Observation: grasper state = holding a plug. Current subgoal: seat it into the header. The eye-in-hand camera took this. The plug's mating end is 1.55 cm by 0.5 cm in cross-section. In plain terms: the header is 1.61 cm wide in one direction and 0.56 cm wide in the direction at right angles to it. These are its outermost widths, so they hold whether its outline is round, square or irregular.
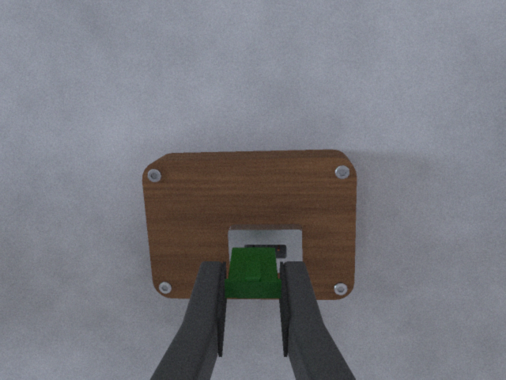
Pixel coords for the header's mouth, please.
[265, 251]

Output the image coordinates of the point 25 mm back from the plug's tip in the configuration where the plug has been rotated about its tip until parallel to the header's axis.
[246, 285]

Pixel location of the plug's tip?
[253, 253]

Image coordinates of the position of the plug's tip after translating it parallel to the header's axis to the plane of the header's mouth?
[255, 244]

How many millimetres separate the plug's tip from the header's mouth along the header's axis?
9 mm

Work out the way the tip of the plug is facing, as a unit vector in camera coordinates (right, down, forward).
[0.01, -0.25, 0.97]

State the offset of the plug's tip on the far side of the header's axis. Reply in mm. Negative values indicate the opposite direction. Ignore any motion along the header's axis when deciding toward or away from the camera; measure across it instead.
-2

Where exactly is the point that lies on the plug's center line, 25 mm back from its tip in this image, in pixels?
[253, 285]

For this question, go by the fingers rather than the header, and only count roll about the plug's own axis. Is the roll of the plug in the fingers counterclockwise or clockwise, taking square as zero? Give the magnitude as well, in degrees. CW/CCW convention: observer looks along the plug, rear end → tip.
0 degrees
